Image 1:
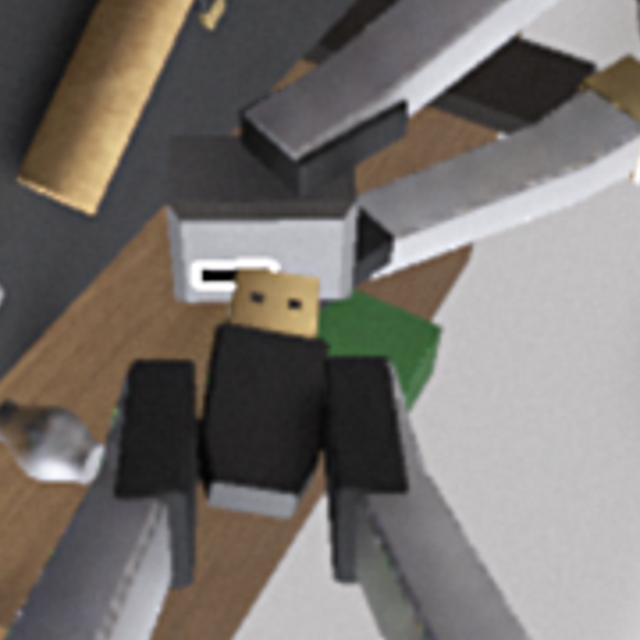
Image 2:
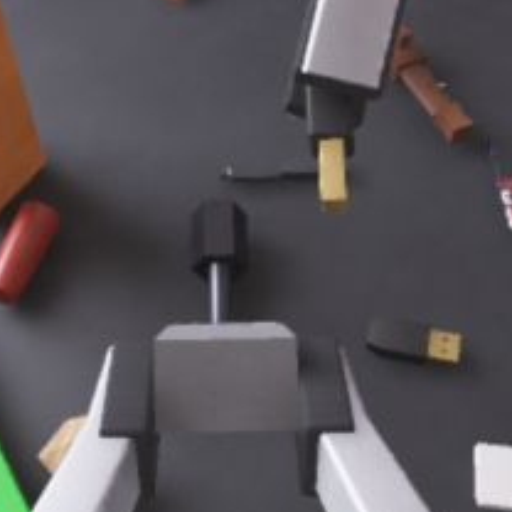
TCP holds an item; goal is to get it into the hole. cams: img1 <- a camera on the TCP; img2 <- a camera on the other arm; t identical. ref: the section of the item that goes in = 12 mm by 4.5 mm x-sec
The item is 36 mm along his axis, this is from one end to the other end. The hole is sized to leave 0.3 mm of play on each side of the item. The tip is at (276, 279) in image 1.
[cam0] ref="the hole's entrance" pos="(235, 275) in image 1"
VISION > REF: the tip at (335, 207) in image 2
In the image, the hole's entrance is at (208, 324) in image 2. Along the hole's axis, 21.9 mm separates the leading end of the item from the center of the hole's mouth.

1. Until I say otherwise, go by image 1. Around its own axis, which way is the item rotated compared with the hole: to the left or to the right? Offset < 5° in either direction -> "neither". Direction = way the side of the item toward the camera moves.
Right
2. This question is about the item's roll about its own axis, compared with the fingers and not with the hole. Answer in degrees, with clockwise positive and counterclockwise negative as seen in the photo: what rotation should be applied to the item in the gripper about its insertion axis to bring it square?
-9°
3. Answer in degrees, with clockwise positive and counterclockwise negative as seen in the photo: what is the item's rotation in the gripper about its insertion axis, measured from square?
+9°
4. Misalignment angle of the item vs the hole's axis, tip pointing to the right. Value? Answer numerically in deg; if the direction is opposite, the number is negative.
+6
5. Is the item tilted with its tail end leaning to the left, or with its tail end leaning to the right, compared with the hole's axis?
Left
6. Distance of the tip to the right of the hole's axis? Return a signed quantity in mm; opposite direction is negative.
+6.4
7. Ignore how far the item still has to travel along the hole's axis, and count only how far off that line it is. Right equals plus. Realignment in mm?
-6.4 mm
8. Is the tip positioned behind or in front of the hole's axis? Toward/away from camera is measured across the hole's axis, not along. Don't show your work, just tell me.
In front
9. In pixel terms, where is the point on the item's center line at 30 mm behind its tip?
(256, 461)
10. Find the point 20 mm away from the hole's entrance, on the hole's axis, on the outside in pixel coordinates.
(235, 371)
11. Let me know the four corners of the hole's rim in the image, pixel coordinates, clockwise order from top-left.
(198, 266), (272, 264), (272, 283), (199, 285)
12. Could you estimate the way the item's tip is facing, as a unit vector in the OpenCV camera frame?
[0.08, -0.74, 0.67]
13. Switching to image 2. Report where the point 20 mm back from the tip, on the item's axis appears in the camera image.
(330, 108)
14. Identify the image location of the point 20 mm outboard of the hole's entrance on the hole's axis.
(206, 223)
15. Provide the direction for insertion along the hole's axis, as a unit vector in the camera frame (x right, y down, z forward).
[0.02, 1.00, -0.09]
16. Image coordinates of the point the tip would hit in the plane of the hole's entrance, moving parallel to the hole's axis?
(339, 322)
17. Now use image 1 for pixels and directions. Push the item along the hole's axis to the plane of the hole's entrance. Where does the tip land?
(273, 171)
